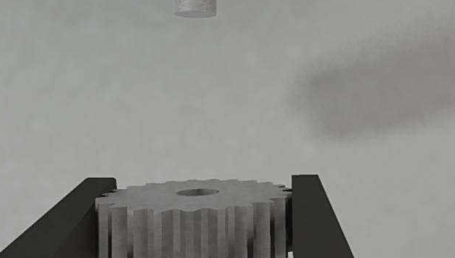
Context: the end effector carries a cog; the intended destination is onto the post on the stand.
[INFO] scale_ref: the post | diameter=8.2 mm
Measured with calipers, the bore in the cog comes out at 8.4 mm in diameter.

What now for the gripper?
It's lined up and straight, so guide it straight on.

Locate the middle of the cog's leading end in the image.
[197, 192]

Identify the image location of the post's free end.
[195, 14]

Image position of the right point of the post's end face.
[216, 14]

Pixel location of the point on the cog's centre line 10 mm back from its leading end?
[197, 244]

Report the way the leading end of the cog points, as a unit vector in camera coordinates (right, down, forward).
[-0.01, -1.00, 0.03]

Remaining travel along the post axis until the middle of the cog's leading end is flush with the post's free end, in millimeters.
34.7 mm

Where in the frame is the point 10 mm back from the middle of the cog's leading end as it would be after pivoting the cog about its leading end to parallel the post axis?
[198, 244]

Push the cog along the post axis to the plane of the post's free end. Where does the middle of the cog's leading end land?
[195, 14]

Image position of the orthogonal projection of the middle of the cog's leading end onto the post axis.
[197, 192]
